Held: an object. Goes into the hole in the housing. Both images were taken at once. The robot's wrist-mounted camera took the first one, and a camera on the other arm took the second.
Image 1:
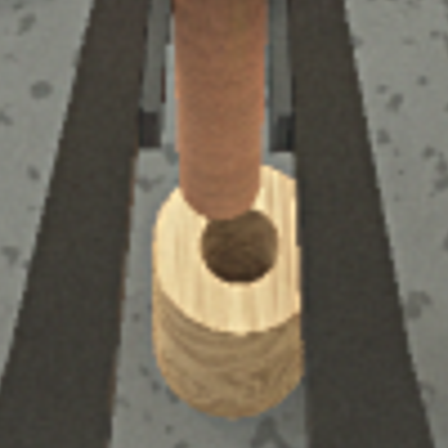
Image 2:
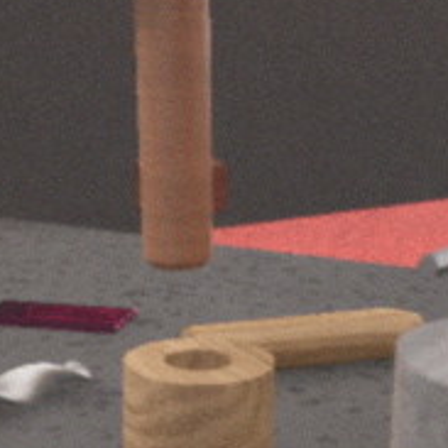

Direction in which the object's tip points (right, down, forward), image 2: [0.02, 0.98, 0.21]
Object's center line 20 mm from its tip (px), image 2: (174, 116)
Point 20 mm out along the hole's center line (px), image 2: (200, 217)
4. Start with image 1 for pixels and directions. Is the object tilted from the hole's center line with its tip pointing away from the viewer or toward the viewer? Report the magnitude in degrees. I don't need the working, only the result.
1° toward
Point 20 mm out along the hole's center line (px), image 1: (246, 169)
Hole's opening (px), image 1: (240, 244)
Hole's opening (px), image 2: (198, 359)
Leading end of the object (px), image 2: (178, 264)
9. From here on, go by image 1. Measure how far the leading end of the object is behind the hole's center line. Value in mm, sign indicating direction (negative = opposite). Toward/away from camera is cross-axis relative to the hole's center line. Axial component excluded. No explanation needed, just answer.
1.0
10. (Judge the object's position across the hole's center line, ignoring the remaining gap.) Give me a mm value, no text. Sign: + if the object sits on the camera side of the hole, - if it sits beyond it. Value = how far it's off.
-1.0
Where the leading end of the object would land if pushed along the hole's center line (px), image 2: (177, 359)
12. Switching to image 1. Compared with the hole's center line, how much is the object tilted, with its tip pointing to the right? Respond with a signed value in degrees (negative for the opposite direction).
2
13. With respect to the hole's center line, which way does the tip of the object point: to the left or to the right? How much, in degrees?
2° right
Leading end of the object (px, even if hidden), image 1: (220, 185)
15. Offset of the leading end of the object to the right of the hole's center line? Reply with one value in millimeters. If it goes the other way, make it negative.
-2.8
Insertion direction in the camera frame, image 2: [-0.01, 0.98, 0.20]
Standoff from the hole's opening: 13.4 mm
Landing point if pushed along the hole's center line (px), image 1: (217, 234)
